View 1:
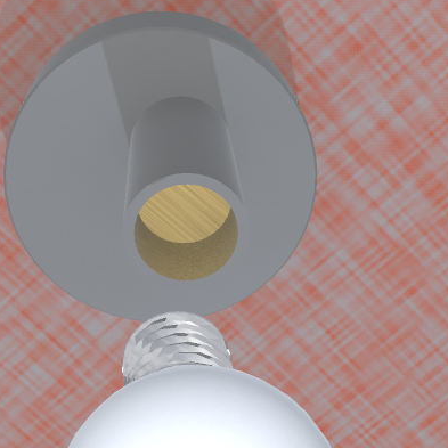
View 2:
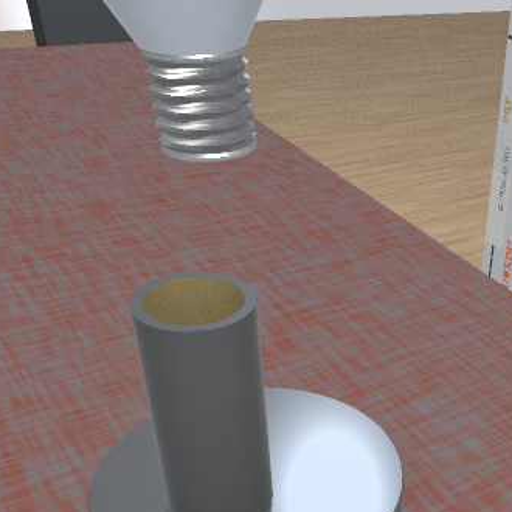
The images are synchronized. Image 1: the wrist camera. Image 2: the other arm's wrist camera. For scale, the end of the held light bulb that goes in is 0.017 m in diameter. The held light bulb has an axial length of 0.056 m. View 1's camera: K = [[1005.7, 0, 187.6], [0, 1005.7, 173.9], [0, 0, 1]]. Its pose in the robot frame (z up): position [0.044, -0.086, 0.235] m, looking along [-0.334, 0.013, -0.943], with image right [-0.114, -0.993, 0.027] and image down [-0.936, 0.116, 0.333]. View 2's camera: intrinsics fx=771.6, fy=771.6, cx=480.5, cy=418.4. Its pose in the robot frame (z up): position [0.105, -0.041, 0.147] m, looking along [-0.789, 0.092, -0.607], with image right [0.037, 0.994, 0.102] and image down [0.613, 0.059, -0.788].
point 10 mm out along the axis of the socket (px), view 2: [187, 250]
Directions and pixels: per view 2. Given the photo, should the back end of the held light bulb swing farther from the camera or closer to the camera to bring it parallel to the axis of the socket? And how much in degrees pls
1° closer
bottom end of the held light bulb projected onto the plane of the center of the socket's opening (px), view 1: [173, 285]
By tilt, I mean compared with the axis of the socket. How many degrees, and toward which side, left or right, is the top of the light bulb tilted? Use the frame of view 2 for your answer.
3 degrees, left
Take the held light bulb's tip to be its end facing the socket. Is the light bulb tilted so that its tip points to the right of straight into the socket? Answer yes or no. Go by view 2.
yes
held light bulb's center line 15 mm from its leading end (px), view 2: [195, 56]
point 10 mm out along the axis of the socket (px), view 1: [187, 256]
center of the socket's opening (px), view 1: [186, 233]
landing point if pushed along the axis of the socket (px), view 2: [224, 276]
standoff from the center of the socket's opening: 25.5 mm
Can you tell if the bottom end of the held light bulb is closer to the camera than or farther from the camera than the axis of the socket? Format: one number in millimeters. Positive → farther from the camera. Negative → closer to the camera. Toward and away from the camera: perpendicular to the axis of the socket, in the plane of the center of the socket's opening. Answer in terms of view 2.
8.4
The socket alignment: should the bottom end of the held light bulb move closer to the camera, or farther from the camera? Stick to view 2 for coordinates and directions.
closer
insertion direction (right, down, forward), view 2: [-0.10, 0.79, 0.61]
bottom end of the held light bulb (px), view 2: [210, 147]
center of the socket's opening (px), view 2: [194, 300]
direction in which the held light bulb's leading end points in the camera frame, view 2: [-0.04, 0.79, 0.61]
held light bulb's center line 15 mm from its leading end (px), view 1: [183, 410]
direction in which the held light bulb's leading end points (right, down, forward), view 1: [-0.09, -0.33, 0.94]
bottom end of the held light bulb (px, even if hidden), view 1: [175, 357]
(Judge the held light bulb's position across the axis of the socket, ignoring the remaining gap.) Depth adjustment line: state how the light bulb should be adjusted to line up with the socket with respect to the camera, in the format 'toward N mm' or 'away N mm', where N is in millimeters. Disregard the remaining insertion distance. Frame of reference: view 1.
toward 10.0 mm
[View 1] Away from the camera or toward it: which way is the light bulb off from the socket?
away
